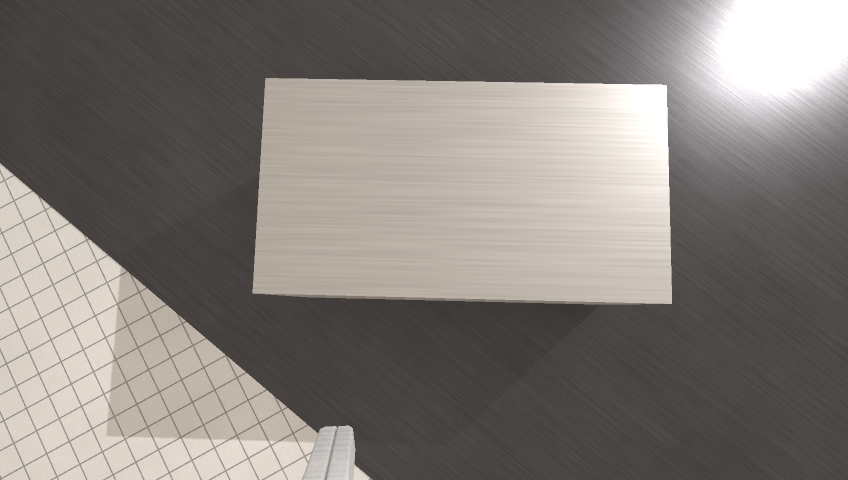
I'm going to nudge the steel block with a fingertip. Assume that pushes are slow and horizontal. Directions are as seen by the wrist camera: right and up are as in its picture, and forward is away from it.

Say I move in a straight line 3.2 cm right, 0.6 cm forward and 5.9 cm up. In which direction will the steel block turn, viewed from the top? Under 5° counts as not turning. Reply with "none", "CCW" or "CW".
none
